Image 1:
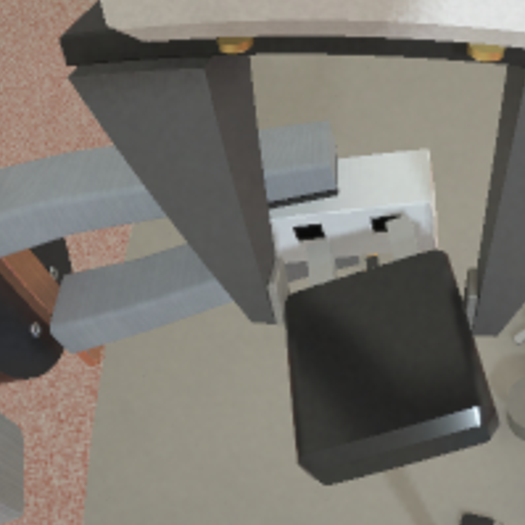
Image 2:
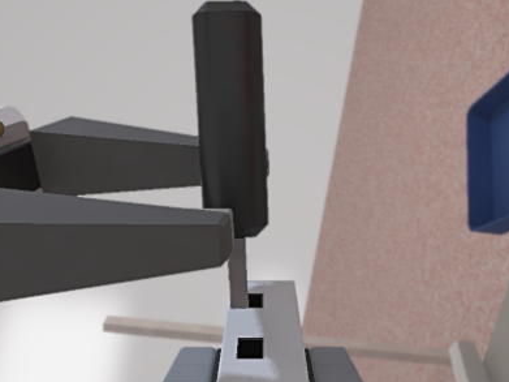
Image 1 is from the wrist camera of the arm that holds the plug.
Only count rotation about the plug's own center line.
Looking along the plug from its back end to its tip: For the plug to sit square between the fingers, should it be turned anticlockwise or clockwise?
clockwise
